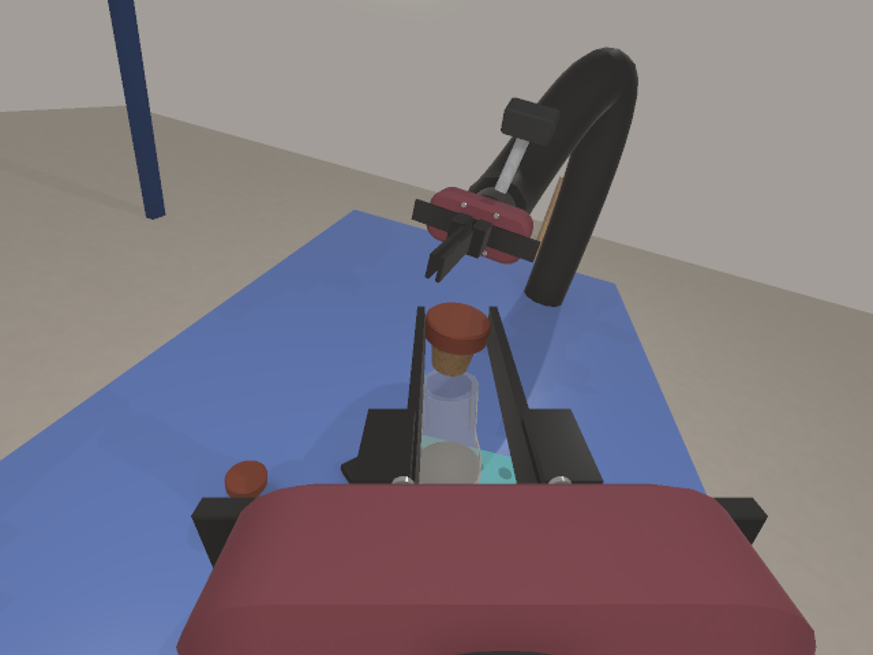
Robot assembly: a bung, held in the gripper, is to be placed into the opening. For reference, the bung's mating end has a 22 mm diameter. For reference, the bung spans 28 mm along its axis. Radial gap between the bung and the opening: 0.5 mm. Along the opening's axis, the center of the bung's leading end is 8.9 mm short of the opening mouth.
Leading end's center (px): [449, 364]
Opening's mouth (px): [449, 383]
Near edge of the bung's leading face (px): [449, 376]
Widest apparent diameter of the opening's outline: 46 px
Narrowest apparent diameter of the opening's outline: 27 px
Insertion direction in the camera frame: [0.00, 0.88, 0.47]
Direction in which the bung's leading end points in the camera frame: [-0.14, 0.82, 0.55]
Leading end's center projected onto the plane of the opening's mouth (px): [449, 379]
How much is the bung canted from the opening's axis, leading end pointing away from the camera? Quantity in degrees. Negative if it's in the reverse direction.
6
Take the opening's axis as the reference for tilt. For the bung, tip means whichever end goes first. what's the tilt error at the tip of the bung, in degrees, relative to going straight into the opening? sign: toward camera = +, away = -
-6°
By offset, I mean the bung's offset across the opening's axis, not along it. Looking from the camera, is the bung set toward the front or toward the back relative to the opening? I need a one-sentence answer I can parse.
It is set toward the back.
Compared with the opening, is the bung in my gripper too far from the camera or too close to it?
It's too far from the camera.
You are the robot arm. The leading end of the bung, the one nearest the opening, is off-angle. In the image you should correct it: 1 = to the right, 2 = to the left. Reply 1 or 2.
1
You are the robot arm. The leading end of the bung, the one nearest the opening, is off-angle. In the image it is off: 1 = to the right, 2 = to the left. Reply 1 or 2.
2
